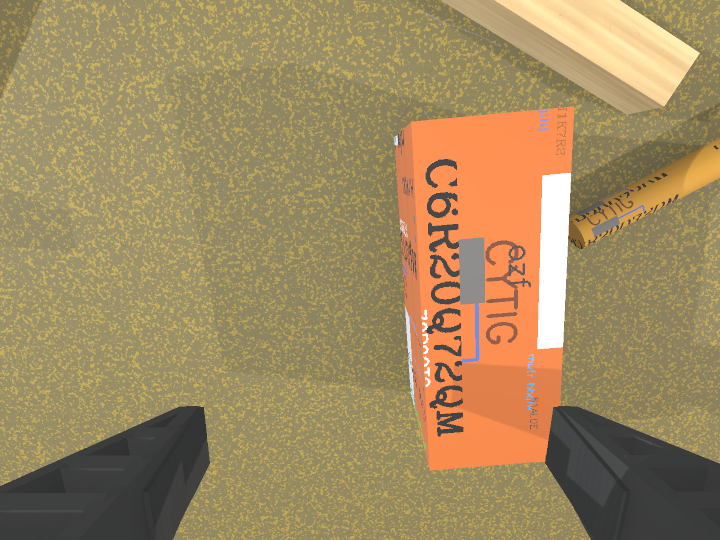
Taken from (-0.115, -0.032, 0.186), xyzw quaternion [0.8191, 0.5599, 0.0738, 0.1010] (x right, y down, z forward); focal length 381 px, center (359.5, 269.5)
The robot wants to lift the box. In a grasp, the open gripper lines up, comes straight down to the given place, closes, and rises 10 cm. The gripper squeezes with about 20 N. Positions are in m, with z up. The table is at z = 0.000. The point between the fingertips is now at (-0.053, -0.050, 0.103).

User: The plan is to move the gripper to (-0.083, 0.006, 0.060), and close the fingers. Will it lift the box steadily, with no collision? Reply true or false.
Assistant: false
